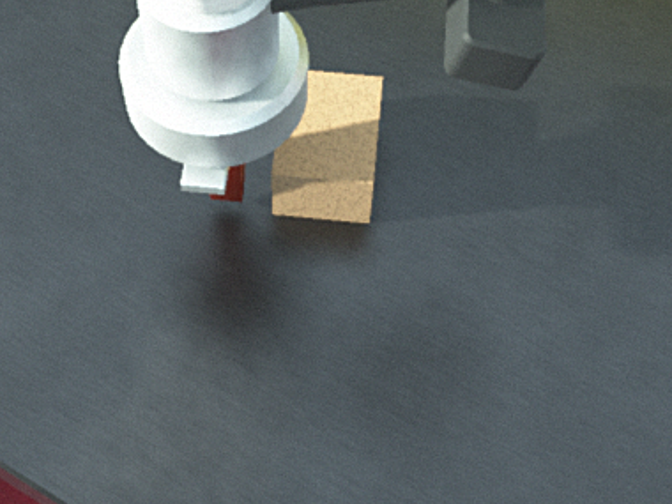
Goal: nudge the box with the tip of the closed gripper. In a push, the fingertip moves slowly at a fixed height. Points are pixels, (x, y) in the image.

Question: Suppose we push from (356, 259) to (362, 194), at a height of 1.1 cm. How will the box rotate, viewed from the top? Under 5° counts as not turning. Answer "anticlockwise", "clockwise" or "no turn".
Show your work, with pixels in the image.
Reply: In the image, it goes mostly up.
The center of mass is at (327, 145). Projected to the push's height, it's at (327, 154).
The push's line passes right of the center of mass.
Pushing up, right of the center of mass, turns it counterclockwise.
Answer: anticlockwise
